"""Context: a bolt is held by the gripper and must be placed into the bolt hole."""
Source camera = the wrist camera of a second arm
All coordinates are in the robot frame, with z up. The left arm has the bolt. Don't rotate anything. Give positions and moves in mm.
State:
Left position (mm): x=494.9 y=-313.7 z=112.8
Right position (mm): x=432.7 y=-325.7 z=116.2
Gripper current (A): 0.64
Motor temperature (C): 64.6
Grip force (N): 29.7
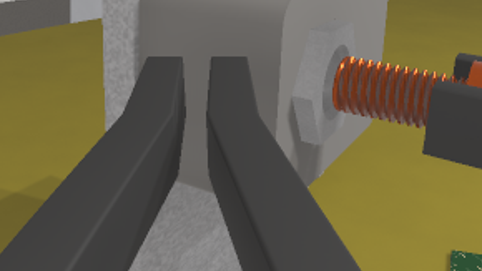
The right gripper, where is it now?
x=432.7 y=-325.7 z=116.2
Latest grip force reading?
29.7 N
